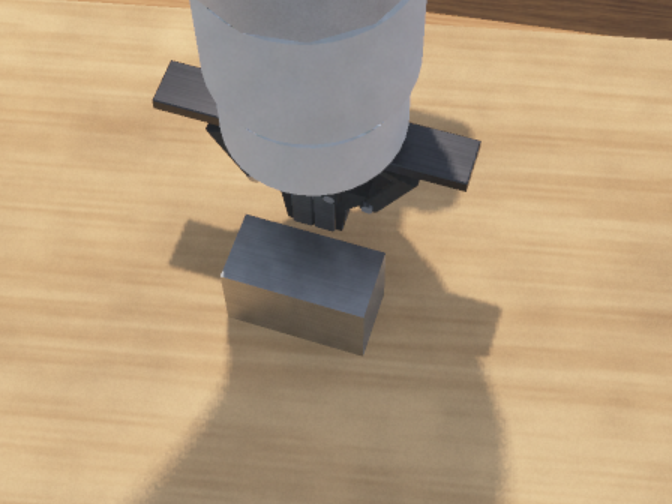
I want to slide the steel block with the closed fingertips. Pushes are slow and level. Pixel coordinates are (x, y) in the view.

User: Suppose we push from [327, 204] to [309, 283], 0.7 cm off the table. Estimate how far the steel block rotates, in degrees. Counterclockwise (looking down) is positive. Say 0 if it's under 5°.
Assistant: 0
